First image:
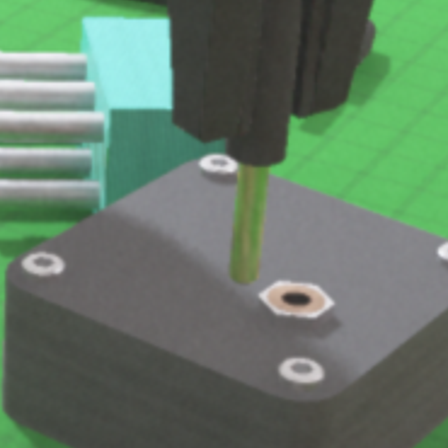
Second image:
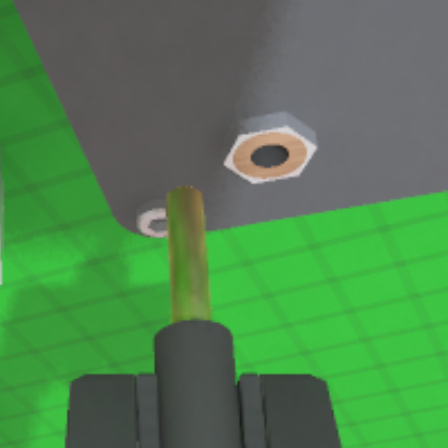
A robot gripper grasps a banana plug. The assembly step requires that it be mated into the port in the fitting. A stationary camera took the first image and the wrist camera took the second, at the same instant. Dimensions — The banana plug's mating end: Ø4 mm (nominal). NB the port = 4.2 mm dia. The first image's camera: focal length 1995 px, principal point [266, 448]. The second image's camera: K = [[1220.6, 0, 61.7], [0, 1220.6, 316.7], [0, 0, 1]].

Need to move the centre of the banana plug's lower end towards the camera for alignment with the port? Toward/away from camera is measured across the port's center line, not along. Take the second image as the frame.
no

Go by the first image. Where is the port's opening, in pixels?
[296, 299]

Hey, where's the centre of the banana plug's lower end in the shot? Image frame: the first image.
[243, 279]

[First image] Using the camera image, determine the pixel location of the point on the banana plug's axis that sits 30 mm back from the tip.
[264, 64]

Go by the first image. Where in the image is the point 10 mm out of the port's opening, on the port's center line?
[304, 233]

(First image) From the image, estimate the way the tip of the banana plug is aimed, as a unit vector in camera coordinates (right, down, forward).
[-0.09, 0.84, 0.54]

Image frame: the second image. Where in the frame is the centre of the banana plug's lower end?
[183, 194]

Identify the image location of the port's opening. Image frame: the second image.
[269, 155]

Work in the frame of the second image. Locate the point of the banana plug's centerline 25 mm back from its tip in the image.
[197, 402]

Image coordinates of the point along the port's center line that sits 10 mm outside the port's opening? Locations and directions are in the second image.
[278, 231]

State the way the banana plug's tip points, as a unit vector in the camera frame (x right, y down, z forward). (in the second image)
[0.00, -0.85, 0.52]

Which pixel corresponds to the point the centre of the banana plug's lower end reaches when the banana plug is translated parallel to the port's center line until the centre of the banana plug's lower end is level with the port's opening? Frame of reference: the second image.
[181, 153]

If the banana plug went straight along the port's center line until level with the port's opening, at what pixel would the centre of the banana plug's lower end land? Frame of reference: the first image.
[239, 316]

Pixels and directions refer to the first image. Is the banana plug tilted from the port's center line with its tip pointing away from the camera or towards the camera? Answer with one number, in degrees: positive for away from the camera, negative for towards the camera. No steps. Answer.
0

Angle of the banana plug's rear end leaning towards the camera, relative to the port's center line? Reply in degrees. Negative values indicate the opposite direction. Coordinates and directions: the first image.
0
